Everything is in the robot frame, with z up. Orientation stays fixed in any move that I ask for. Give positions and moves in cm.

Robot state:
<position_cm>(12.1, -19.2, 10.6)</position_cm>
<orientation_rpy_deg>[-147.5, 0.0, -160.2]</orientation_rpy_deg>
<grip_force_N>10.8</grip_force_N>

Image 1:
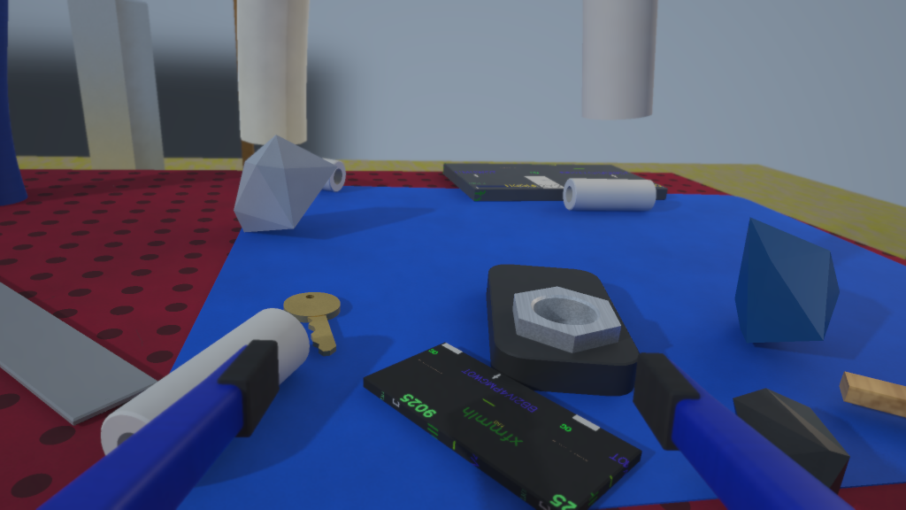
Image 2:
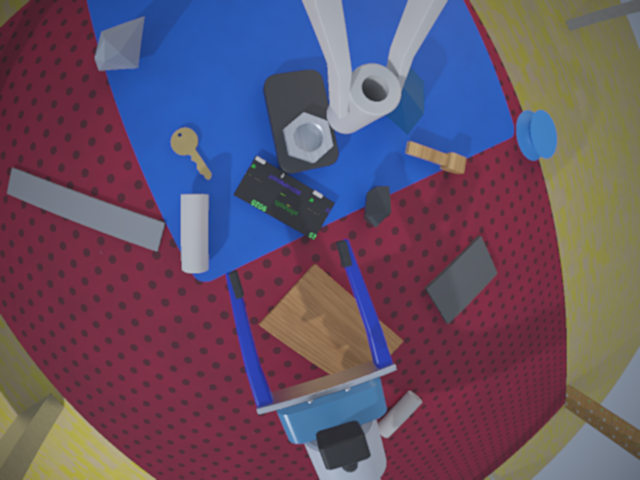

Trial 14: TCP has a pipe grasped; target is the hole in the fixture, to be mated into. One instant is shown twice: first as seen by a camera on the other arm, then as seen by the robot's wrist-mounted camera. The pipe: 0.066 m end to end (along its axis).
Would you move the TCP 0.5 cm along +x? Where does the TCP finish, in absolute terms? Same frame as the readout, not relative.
(12.6, -19.2, 10.6)
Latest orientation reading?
[-147.5, 0.0, -160.2]
